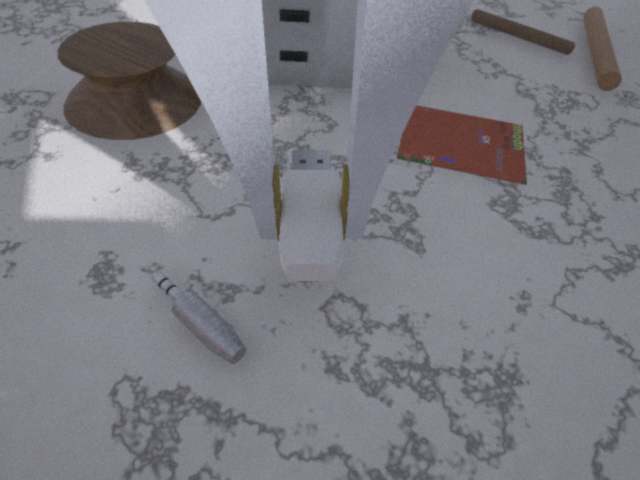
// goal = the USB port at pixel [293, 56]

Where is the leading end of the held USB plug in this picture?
(311, 155)

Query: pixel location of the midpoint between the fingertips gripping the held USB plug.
(311, 231)

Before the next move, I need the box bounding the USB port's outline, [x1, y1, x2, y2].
[279, 50, 308, 62]

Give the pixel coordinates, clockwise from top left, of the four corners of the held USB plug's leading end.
(292, 149), (330, 149), (330, 160), (292, 160)

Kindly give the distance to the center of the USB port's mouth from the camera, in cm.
21.6 cm

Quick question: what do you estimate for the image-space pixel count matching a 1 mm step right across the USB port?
2.3

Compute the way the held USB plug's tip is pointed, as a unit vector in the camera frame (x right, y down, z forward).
[0.00, -0.78, 0.62]

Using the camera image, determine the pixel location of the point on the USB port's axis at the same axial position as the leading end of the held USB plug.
(289, 171)

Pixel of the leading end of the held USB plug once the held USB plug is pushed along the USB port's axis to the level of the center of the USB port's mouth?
(310, 41)

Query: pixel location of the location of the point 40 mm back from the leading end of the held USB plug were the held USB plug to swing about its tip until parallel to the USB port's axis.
(312, 252)

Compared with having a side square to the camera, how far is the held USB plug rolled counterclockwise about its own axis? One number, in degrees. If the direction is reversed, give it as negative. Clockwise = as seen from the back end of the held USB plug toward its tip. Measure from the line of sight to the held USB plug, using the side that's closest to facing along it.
0

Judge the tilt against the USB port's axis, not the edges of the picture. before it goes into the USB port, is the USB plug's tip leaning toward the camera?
yes

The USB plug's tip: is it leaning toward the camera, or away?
toward

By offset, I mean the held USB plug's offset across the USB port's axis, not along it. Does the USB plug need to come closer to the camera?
No.

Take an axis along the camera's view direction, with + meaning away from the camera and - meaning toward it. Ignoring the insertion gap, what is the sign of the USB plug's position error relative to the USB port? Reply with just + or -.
-

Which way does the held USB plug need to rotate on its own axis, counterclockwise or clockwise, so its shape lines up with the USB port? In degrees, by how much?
clockwise, 3°
